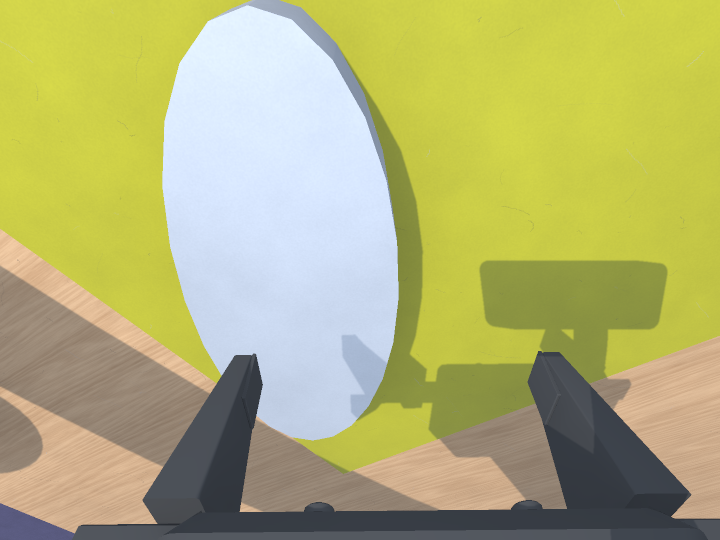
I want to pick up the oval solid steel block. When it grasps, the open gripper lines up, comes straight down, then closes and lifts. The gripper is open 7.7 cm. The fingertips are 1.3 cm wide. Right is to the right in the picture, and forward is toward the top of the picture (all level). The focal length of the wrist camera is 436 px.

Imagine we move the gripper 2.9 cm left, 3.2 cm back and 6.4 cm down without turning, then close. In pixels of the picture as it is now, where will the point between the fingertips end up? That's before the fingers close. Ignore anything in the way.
(317, 302)

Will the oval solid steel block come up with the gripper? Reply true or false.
false
